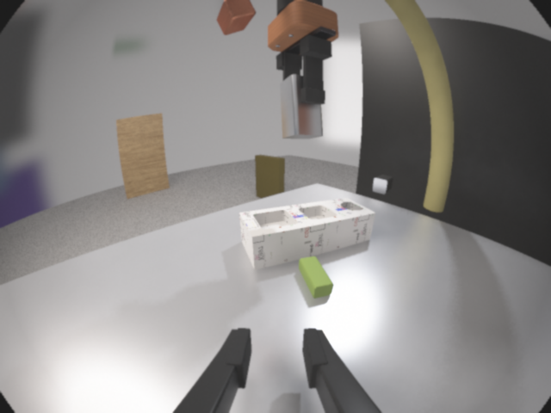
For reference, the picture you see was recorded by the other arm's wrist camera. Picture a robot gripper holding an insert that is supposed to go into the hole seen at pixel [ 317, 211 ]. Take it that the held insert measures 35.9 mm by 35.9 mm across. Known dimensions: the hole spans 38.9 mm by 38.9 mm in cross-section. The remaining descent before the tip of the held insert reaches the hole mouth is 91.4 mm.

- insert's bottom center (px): [302, 137]
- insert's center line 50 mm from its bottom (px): [300, 95]
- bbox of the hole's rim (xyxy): [297, 204, 338, 220]
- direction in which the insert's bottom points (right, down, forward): [0.05, 0.97, 0.24]
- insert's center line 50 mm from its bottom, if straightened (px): [302, 93]
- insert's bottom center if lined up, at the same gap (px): [322, 137]
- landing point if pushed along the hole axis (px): [299, 212]

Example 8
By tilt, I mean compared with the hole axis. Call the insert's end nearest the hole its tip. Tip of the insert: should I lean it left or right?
Left.

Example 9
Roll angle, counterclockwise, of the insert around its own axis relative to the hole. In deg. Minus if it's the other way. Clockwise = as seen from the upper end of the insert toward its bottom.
3

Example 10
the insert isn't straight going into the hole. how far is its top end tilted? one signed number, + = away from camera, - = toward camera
+8°

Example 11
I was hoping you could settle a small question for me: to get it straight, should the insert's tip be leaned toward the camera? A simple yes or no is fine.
No

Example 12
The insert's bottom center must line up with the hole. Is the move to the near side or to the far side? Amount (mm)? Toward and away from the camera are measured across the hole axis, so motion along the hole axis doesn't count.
Can't tell exactly from this view: somewhere between 2 mm to the far side and 17 mm to the far side. I'd look again from closer, or from another side.
